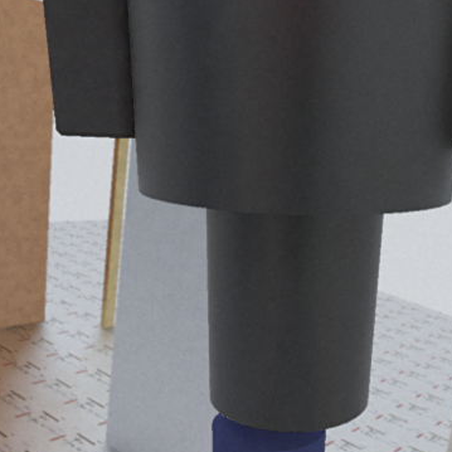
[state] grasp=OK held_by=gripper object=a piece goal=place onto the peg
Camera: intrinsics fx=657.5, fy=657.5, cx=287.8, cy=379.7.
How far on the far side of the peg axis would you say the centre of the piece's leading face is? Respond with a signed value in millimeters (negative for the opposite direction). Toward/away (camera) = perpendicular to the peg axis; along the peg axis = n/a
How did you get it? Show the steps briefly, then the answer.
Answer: Leading end at [288, 397], peg at [269, 409]
Gap along the axis ≈ 1.9 mm
Pushed straight on, it lands at [288, 411]
Its miss has a component of 1.8 px towards the camera
Scale that way ≈ 3.54 px/mm
Offset = 1.8 / 3.54 = 0.5 mm
Answer: -0.5

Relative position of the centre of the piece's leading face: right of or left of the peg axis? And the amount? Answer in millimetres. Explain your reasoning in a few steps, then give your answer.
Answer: Leading end at [288, 397], peg at [269, 409]
Gap along the axis ≈ 1.9 mm
Pushed straight on, it lands at [288, 411]
Its miss has a component of 19.0 px right
Scale that way ≈ 8.21 px/mm
Offset = 19.0 / 8.21 = 2.3 mm
Answer: 2.3 mm right
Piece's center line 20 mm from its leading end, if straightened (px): [294, 229]
